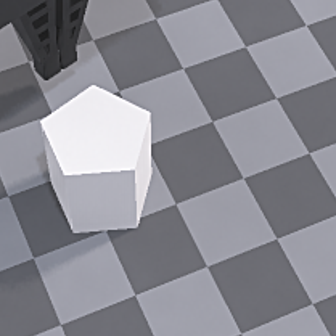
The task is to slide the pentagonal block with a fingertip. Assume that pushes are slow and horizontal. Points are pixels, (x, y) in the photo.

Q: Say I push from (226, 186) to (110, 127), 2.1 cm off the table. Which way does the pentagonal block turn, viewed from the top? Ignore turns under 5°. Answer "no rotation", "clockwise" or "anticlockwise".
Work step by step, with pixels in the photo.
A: In the photo, it goes mostly left.
The center of mass is at (99, 163).
The push's line passes above the center of mass.
Pushing left, above the center of mass, turns it counterclockwise.
Answer: anticlockwise
